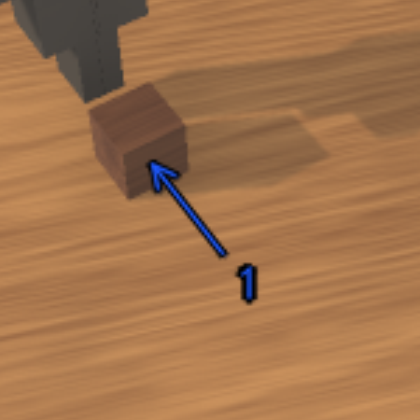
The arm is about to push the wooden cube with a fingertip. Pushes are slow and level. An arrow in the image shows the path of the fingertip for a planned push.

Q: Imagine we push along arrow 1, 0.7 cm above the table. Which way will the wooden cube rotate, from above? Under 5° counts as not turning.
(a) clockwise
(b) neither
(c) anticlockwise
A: b
